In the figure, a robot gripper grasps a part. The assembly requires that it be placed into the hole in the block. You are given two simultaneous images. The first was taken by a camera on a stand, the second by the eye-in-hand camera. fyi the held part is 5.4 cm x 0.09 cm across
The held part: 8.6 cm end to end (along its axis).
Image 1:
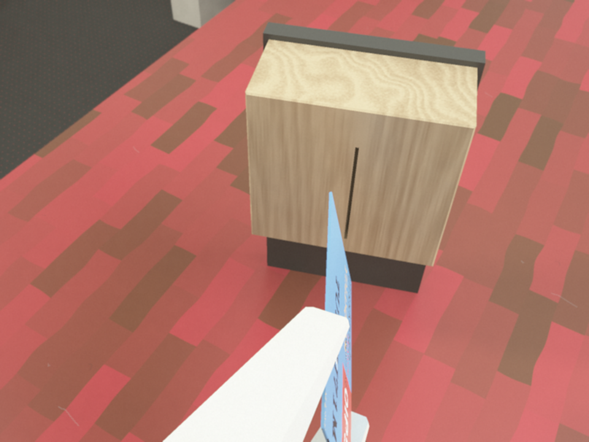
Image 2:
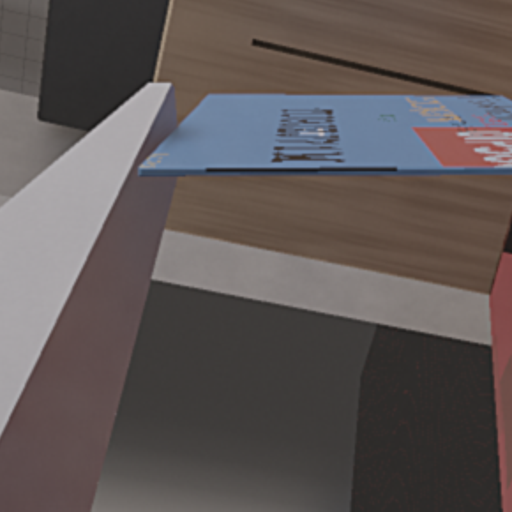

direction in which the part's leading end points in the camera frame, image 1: [0.06, -0.74, 0.67]

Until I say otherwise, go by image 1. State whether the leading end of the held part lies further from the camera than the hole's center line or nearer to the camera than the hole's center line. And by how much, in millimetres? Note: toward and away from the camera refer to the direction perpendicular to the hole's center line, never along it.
nearer, 5.1 mm

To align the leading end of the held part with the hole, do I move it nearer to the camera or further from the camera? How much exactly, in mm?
further, 5.1 mm
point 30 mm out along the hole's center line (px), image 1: (339, 250)
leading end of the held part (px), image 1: (341, 241)
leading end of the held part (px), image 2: (358, 97)
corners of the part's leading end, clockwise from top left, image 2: (216, 94), (495, 96), (495, 101), (216, 99)
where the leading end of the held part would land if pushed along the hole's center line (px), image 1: (352, 188)
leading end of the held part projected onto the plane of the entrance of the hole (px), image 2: (356, 65)
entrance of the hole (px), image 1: (350, 196)
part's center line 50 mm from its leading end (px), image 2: (375, 130)
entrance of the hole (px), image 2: (380, 71)

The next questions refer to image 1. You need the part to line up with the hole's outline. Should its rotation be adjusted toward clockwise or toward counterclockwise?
It should be adjusted toward clockwise.

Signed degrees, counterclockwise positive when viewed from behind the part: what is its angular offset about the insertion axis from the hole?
+12.5
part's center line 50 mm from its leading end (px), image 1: (339, 356)

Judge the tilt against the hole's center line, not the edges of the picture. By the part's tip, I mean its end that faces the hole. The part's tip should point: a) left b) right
b

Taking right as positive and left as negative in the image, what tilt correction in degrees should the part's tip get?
8.4°
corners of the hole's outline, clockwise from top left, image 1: (355, 148), (358, 149), (347, 237), (343, 237)
